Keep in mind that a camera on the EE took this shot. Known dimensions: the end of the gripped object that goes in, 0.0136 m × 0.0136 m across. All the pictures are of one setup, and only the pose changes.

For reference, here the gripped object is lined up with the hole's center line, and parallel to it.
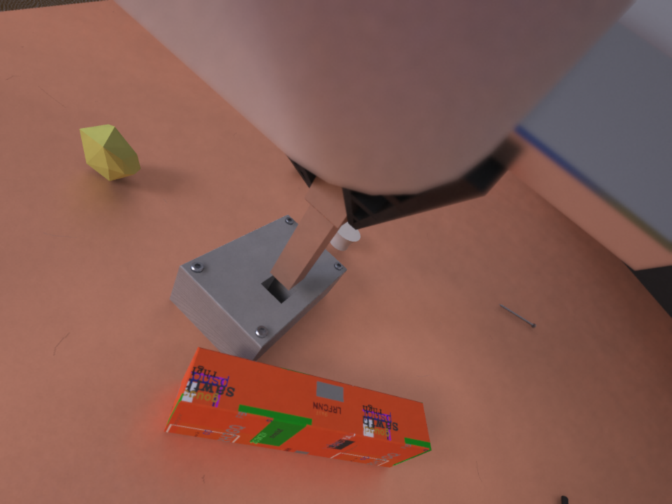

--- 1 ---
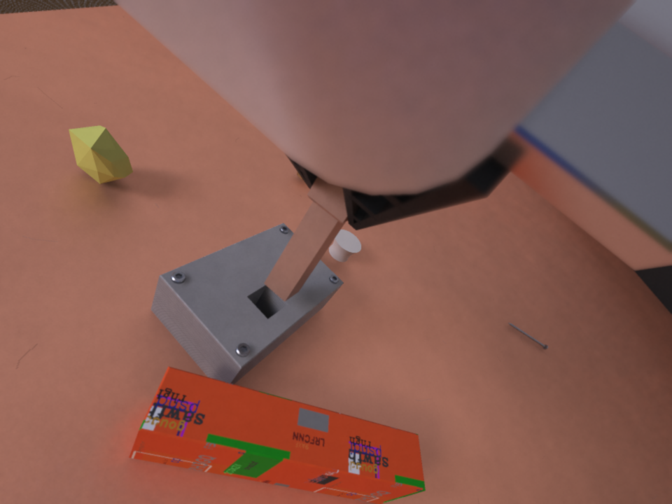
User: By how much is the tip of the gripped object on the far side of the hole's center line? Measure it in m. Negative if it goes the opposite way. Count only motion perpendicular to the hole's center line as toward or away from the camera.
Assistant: 0.0024
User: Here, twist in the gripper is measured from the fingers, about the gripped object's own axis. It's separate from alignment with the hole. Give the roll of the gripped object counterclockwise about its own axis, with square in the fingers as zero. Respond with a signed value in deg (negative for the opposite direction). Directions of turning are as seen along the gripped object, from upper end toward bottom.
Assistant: 0
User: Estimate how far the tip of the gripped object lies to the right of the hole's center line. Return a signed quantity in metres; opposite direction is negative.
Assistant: 0.0023
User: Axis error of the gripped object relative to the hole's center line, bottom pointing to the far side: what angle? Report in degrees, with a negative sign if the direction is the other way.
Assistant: -13
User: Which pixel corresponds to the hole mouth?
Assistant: (268, 300)
